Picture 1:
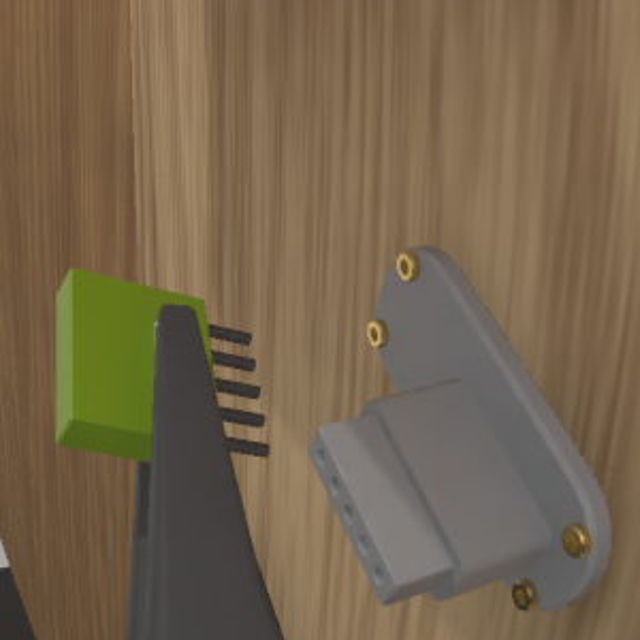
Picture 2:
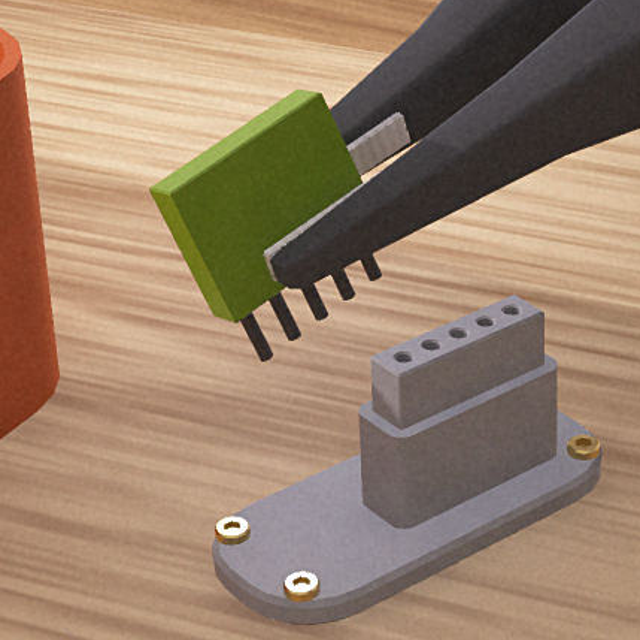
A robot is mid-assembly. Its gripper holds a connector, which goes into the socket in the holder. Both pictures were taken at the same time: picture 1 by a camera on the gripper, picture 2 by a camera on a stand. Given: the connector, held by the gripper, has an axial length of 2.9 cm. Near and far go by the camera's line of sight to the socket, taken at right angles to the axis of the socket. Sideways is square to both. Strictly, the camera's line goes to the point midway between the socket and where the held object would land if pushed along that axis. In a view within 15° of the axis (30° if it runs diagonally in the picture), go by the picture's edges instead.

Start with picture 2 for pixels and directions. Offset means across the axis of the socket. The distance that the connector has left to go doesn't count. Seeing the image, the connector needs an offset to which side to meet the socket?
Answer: The right

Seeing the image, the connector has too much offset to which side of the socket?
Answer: The left

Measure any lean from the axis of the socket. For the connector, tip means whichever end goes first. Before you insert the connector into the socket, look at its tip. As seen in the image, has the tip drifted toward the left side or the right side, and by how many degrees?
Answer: The right side, 21 degrees

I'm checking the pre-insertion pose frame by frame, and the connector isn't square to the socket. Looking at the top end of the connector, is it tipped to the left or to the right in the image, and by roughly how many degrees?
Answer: To the left, about 21°

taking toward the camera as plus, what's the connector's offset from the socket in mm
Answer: +7.1 mm

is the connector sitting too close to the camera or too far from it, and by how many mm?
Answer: too close to the camera, 7.1 mm

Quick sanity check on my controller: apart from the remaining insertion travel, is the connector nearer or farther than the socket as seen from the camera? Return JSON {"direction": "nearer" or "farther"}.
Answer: {"direction": "nearer"}

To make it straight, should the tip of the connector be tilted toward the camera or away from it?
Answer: The tip should be tilted 3° away from the camera.
